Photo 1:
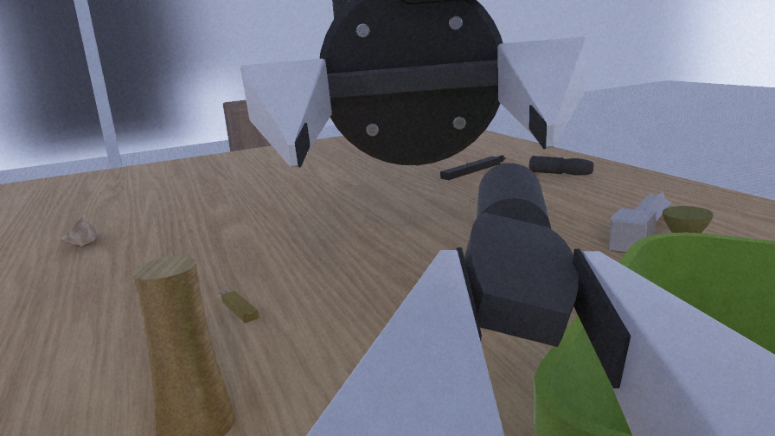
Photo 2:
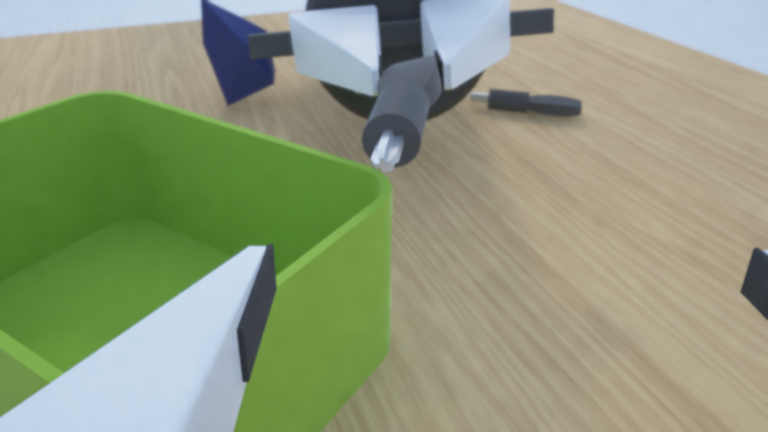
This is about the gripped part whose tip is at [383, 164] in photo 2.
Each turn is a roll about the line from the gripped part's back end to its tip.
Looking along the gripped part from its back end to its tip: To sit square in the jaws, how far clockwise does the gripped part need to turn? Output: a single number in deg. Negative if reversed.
-11
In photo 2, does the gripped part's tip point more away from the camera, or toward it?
toward
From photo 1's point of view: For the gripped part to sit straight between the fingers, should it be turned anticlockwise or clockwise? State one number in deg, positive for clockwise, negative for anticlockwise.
-11
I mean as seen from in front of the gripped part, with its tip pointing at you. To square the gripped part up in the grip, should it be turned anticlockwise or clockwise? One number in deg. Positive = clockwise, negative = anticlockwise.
11
